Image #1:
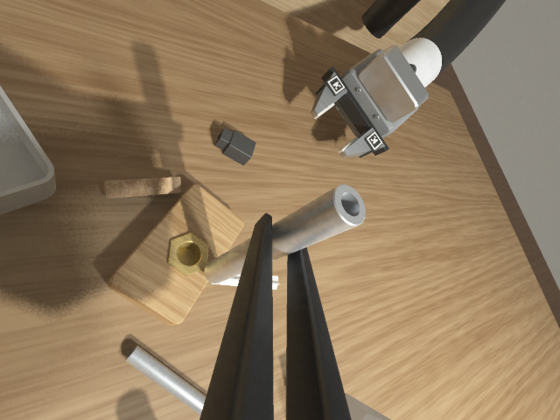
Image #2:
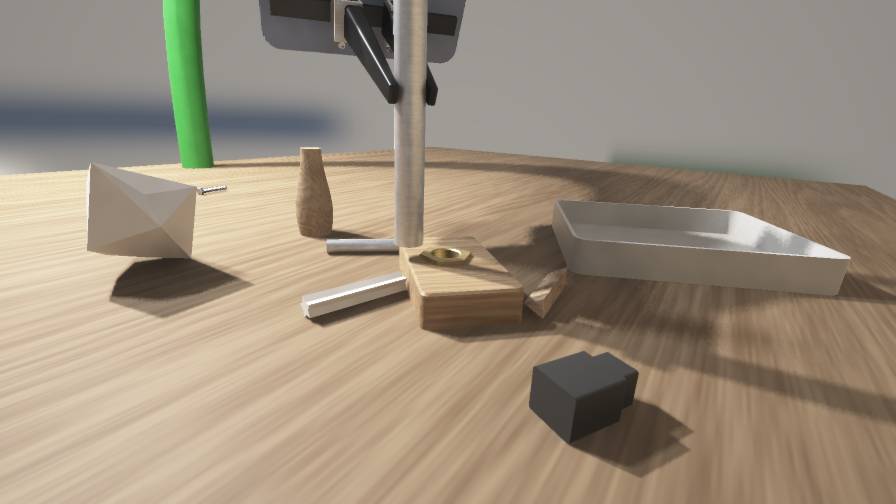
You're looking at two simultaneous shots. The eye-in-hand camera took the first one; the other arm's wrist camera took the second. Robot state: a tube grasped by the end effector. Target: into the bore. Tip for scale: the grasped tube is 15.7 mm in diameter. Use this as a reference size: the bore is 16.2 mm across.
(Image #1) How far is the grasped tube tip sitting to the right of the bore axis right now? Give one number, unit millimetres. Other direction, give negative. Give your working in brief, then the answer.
Tip at (215, 271), bore at (189, 253)
Gap along the axis ≈ 5.7 mm
Pushed straight in, it lands at (212, 273)
Its miss has a component of 24.9 px to the right
Scale that way ≈ 1.44 px/mm
Offset = 24.9 / 1.44 = 17.3 mm
So: 17.3

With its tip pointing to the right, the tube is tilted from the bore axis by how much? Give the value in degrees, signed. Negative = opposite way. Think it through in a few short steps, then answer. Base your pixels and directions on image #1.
Tip at (215, 271)
50 mm back along its center line: (250, 254)
If it were straight, that would be at (250, 254)
The difference has a component of 0.1 px to the right
At about 1.66 px/mm, that's 0.1 / 1.66 = 0.1 mm
Its tail end leans asin(0.1 / 50) = 0° that way
So: 0

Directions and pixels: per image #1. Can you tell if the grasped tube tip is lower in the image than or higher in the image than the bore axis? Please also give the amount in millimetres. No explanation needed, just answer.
Lower, 11.4 mm

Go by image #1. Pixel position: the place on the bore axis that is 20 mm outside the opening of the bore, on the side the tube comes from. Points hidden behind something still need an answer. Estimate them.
(199, 245)

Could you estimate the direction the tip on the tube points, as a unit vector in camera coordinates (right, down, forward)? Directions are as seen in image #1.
[-0.55, 0.35, 0.76]

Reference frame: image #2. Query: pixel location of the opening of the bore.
(445, 252)

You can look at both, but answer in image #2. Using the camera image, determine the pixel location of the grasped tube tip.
(408, 243)

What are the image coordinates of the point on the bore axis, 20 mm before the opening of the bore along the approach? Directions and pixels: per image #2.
(447, 218)

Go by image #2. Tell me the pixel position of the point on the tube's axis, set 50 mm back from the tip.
(409, 150)

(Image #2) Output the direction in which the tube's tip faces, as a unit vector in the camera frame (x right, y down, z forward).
[-0.04, 0.95, 0.32]

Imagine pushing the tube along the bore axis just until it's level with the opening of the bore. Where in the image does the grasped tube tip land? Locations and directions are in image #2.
(408, 253)

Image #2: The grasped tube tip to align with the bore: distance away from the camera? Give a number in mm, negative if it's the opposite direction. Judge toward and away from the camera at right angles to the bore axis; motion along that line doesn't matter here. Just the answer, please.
1.9

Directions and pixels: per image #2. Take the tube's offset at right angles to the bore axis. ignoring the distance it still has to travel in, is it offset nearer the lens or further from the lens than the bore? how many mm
nearer the lens, 1.9 mm
